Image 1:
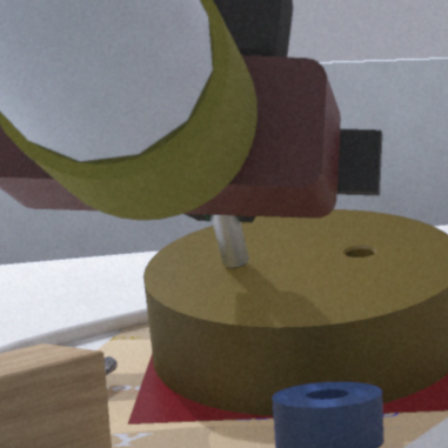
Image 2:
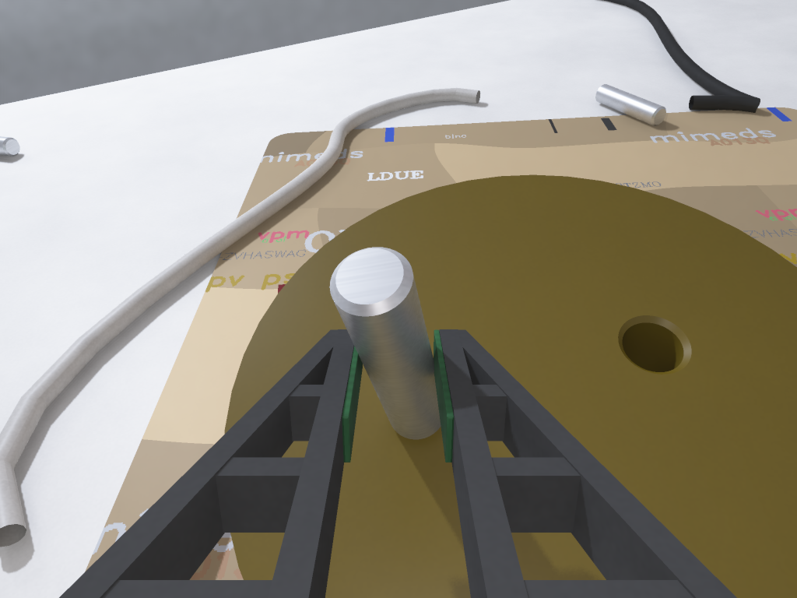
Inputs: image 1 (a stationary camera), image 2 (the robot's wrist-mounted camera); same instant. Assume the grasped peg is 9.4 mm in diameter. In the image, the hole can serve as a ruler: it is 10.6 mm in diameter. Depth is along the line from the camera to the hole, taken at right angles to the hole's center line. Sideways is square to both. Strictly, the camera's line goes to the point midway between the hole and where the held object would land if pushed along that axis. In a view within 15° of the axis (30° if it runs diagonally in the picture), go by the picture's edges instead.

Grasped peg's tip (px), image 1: [236, 263]
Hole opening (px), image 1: [359, 251]
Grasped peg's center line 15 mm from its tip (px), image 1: [227, 225]
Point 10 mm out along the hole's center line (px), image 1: [358, 225]
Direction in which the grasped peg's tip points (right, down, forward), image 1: [0.13, 0.88, 0.46]
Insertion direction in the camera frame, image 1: [0.01, 0.91, 0.41]
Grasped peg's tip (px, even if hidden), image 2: [417, 414]
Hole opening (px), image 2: [654, 343]
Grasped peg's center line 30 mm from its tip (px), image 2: [384, 319]
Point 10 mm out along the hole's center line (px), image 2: [673, 310]
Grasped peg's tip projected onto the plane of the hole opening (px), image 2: [417, 415]
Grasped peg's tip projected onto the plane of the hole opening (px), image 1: [236, 265]
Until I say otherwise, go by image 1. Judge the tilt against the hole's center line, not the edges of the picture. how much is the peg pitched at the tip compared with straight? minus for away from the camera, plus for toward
-2°
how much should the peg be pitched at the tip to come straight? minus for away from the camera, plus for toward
+2°
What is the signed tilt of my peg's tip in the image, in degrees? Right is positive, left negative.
7°
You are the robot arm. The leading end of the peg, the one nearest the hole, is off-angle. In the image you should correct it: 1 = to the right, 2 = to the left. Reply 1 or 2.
2
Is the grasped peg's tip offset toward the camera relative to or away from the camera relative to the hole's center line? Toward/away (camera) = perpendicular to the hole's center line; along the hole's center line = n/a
Toward
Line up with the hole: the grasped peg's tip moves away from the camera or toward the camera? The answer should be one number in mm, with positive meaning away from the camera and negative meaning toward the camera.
6.1
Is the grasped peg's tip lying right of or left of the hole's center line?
Left
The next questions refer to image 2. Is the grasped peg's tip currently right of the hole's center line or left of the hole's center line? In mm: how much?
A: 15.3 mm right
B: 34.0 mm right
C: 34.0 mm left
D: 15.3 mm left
C
